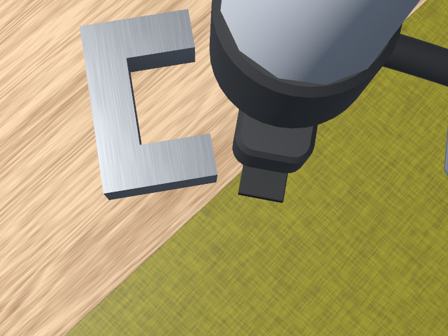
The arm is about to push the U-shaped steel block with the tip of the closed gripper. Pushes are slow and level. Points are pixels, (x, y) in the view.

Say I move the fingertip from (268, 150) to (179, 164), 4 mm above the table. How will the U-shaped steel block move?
It slides, and turns clockwise by about 20° (seen from above).
